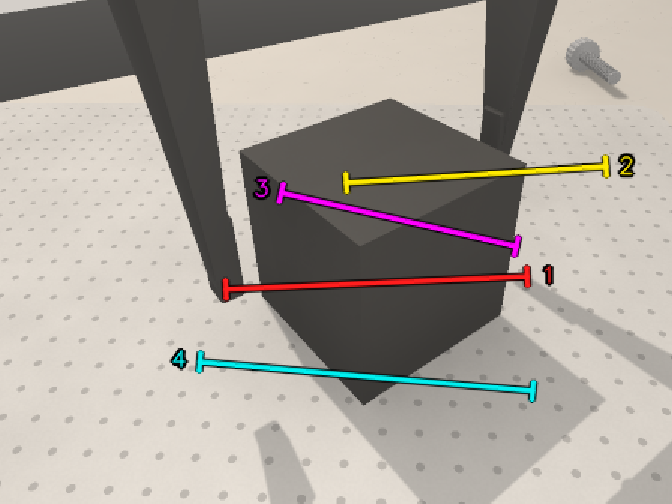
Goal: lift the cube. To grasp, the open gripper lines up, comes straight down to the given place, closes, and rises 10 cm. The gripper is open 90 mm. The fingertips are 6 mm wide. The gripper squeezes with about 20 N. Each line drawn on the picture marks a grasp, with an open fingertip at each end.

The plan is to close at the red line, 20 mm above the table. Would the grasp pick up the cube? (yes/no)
yes
